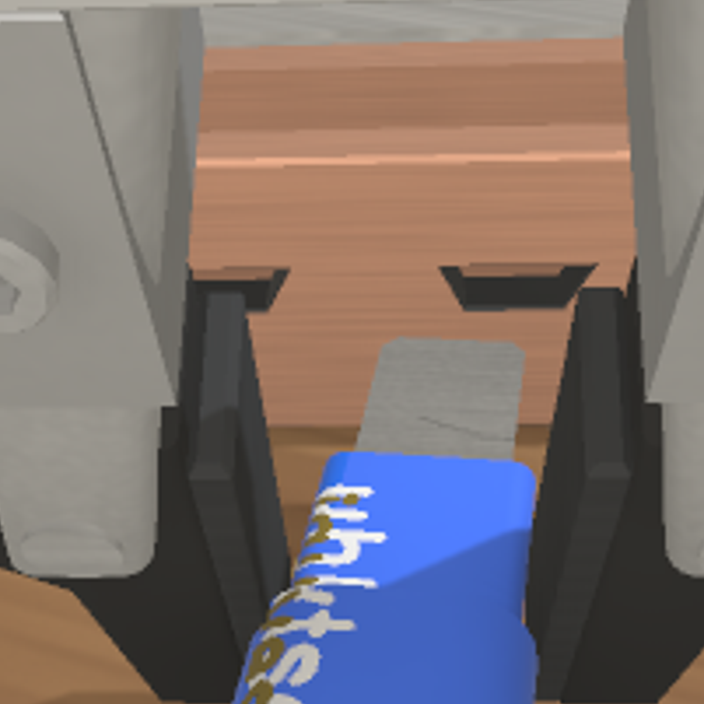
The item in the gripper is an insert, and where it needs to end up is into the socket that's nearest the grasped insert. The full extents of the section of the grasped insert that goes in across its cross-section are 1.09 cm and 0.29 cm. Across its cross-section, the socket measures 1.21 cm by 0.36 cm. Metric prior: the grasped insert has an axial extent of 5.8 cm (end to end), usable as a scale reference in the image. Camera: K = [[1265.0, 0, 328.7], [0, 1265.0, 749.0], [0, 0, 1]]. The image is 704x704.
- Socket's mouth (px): [515, 288]
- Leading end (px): [454, 352]
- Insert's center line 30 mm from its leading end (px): [406, 612]
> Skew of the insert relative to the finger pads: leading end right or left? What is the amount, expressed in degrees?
Right, 7°
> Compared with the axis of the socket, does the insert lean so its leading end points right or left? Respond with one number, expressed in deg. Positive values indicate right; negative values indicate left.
7
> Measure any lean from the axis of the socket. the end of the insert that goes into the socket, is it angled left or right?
right
